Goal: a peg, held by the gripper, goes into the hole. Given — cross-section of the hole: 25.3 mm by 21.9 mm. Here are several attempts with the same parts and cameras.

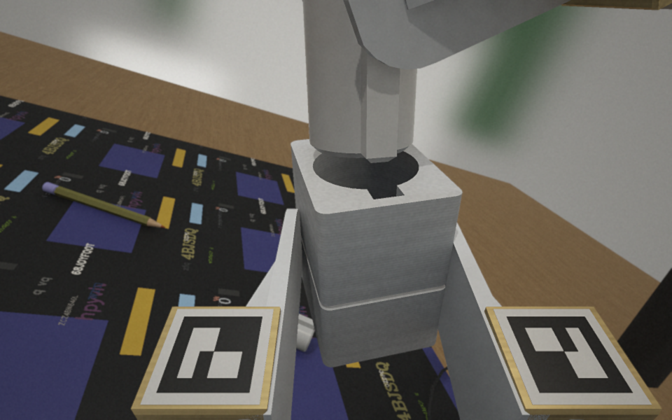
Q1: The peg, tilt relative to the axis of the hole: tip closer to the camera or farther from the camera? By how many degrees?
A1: closer, 9°
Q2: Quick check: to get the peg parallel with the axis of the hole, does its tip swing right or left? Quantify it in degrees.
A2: left, 1°
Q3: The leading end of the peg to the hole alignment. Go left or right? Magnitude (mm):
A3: right, 1 mm
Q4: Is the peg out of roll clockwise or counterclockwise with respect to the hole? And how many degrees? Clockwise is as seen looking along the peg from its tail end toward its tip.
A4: clockwise, 2°
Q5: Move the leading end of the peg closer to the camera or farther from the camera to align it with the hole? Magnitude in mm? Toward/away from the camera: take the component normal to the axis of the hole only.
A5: closer, 4 mm
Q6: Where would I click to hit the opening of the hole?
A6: (365, 164)
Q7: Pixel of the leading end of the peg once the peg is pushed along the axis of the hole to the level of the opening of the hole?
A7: (360, 156)
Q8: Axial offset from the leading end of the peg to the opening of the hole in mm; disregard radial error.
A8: 3 mm

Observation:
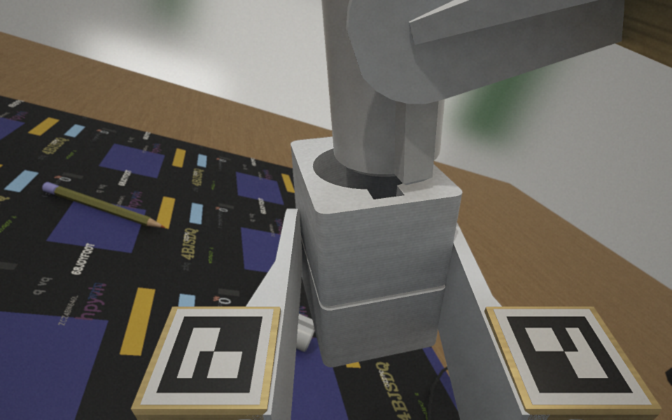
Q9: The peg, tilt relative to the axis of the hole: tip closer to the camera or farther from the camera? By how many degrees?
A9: farther, 3°
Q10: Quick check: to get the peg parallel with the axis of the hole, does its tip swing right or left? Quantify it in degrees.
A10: left, 3°
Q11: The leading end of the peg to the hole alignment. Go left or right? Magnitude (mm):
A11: left, 4 mm
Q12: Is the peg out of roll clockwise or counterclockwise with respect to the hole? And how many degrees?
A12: counterclockwise, 4°
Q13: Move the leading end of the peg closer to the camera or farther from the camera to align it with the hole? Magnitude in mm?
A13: closer, 2 mm
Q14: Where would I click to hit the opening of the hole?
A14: (365, 164)
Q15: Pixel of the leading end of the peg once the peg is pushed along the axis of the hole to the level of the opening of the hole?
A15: (385, 161)
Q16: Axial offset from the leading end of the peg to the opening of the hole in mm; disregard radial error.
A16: 2 mm

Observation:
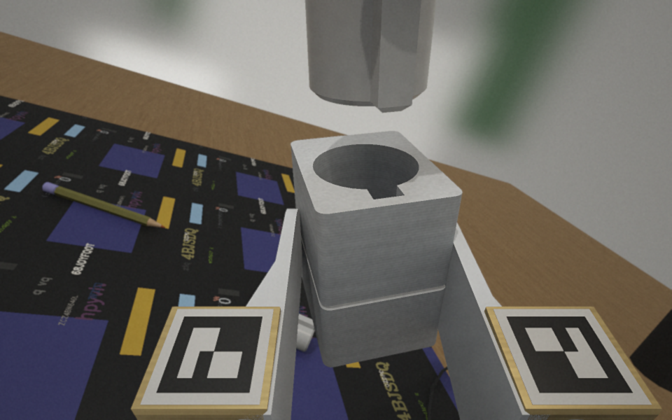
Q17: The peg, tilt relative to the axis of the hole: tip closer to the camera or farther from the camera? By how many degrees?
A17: 0°
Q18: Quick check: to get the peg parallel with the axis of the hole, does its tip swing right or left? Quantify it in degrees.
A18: 0°
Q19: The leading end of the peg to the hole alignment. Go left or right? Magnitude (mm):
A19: 0 mm
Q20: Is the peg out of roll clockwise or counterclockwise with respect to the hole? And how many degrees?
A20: 0°
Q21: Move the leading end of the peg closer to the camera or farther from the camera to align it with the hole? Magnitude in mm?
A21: 0 mm
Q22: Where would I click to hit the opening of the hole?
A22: (365, 164)
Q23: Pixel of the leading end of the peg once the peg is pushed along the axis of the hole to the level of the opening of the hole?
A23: (365, 164)
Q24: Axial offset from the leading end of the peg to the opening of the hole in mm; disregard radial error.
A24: 15 mm
